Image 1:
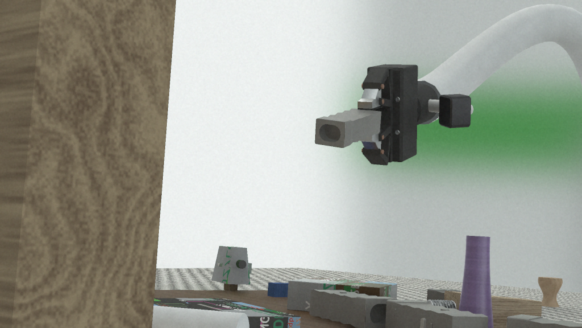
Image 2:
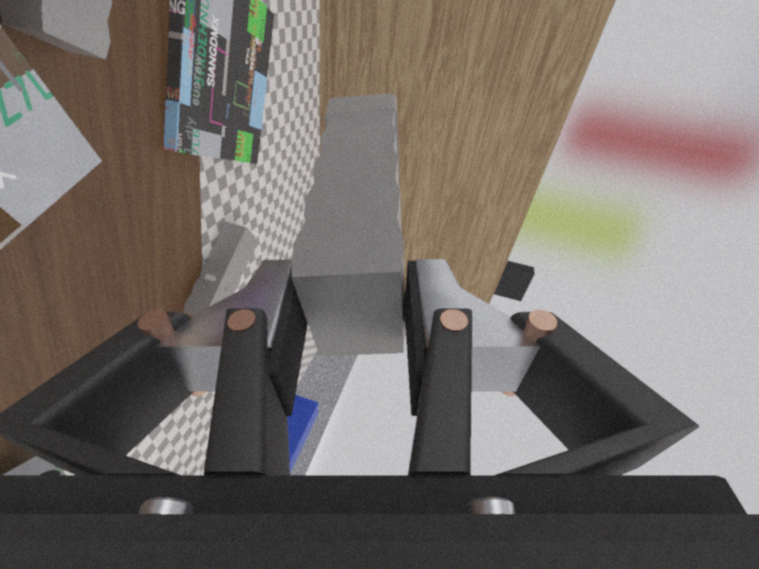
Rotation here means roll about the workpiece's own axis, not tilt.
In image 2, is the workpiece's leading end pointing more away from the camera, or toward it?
away
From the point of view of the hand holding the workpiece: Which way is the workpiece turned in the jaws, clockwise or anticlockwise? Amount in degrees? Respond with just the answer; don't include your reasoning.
4° anticlockwise
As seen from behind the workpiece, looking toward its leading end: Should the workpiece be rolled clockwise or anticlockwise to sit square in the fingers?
clockwise
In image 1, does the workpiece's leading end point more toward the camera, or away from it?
toward
